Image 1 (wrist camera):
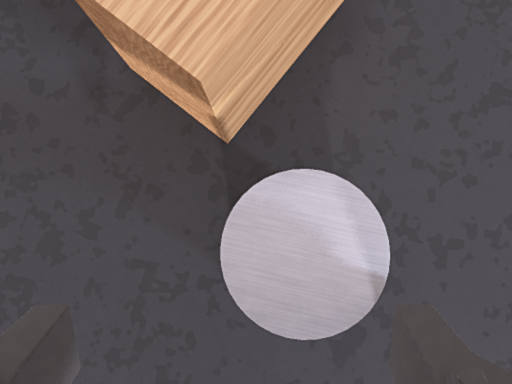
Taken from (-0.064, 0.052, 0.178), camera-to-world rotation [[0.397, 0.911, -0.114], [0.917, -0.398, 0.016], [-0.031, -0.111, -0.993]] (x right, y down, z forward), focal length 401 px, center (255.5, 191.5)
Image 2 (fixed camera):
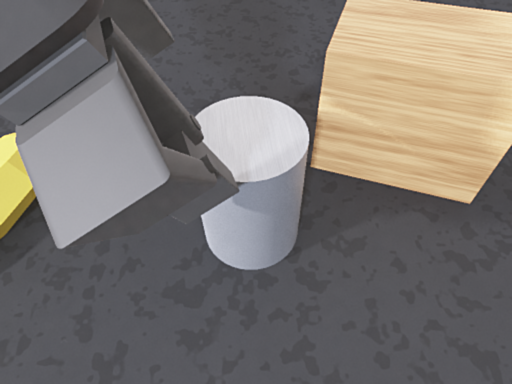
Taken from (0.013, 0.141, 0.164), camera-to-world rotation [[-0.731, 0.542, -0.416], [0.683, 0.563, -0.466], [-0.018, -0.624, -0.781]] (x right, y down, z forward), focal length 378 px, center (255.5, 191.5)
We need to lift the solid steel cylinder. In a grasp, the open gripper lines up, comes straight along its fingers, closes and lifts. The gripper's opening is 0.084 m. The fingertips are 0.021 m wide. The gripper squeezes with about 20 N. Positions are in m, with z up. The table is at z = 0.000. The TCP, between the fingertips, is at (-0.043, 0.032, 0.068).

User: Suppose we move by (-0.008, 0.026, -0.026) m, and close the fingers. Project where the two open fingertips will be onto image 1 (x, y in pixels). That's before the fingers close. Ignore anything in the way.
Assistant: (175, 264) and (429, 263)

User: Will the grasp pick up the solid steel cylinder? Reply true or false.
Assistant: true

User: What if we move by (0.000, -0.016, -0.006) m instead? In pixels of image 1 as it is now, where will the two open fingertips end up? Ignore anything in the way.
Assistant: (32, 355) and (333, 356)

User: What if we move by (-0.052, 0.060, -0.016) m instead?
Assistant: (213, 97) and (477, 92)

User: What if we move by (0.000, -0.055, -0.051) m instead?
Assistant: (7, 361) and (221, 362)

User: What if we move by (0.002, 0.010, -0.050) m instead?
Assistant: (161, 301) and (378, 301)

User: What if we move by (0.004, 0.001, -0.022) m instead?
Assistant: (115, 332) and (378, 332)
